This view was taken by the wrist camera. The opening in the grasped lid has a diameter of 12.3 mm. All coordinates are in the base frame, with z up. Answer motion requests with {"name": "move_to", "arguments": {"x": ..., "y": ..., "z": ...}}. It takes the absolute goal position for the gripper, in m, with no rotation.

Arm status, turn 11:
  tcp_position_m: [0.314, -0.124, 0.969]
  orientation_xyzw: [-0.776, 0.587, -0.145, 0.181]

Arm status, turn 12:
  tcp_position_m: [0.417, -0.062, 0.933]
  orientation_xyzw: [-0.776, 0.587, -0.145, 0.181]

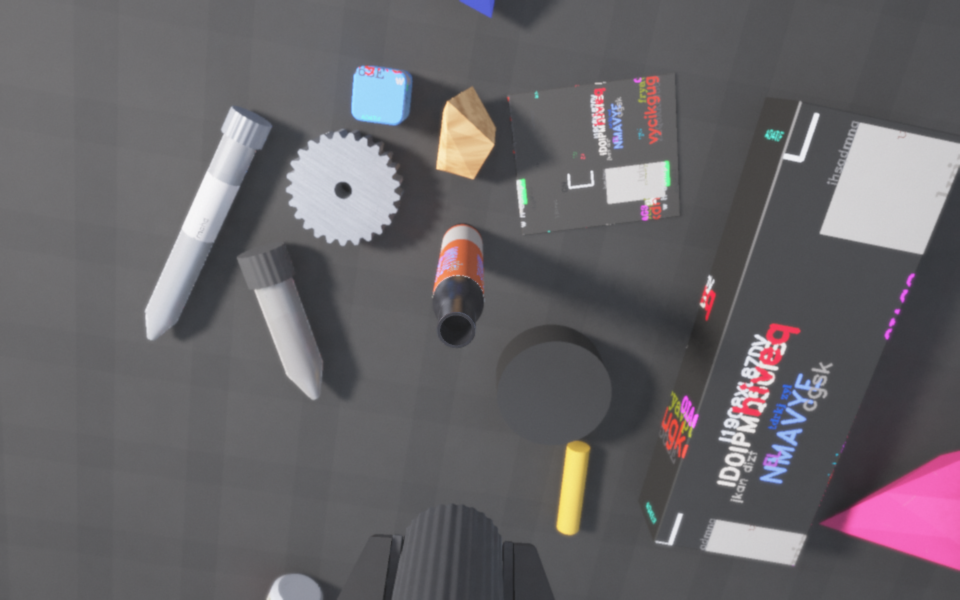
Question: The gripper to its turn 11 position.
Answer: {"name": "move_to", "arguments": {"x": 0.314, "y": -0.124, "z": 0.969}}
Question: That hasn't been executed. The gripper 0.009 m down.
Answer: {"name": "move_to", "arguments": {"x": 0.417, "y": -0.062, "z": 0.924}}
